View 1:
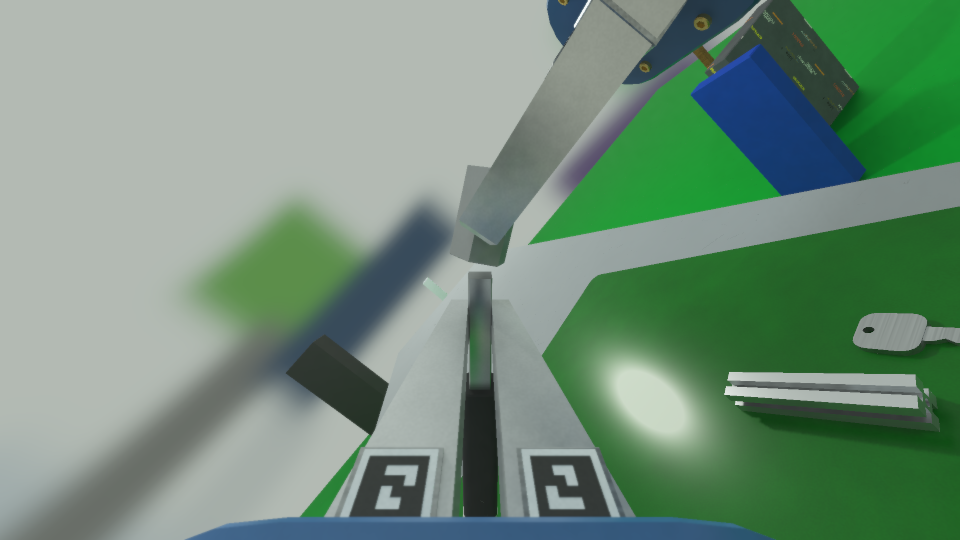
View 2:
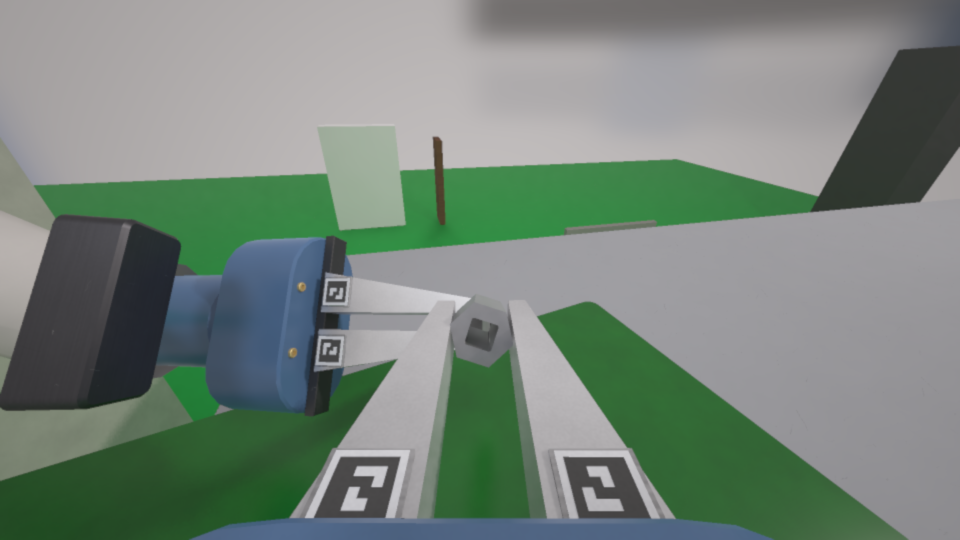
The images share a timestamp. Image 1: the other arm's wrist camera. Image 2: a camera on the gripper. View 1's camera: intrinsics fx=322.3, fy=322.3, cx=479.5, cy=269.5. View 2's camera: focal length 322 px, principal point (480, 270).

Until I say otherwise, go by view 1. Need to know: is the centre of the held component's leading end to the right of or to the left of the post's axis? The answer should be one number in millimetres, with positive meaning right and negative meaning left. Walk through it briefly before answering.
Leading end at (477, 258), post at (479, 274)
Gap along the axis ≈ 5.4 mm
Pushed straight on, it lands at (477, 271)
Its miss has a component of 2.5 px left
Scale that way ≈ 2.46 px/mm
Offset = 2.5 / 2.46 = 1.0 mm
So: -1.0
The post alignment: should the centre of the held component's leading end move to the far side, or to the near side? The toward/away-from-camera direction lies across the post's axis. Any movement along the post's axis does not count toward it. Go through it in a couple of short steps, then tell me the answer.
Leading end at (477, 258), post at (479, 274)
Gap along the axis ≈ 5.4 mm
Pushed straight on, it lands at (477, 271)
Its miss has a component of 3.6 px to the far side
Scale that way ≈ 0.76 px/mm
Offset = 3.6 / 0.76 = 4.7 mm
So: near side
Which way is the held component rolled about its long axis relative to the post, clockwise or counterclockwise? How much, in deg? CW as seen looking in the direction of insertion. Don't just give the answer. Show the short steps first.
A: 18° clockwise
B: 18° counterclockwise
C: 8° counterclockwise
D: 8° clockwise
Across its leading end, its midline runs from (454, 252) to (501, 265)
Matched to the post, that would run from (452, 253) to (501, 264)
So it's rolled about 18° clockwise
So: A
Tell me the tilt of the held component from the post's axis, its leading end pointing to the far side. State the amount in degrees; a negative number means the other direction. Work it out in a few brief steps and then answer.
Leading end at (477, 258)
10 mm back along its center line: (482, 235)
If it were straight, that would be at (477, 234)
The difference has a component of 0.5 px to the far side
At about 0.49 px/mm, that's 0.5 / 0.49 = 1.0 mm
Its back end leans asin(1.0 / 10) = 6° that way, so its leading end points to the near side
So: -6
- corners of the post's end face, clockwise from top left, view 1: (468, 271), (491, 271), (492, 278), (467, 278)
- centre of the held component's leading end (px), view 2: (481, 318)
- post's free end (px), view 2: (472, 321)
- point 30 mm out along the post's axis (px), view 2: (463, 317)
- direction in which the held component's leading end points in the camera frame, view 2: [0.00, -0.01, 1.00]
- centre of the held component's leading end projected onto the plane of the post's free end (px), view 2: (482, 319)
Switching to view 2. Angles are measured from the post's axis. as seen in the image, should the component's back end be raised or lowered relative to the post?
it should be raised.
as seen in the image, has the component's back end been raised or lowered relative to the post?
it's been lowered.
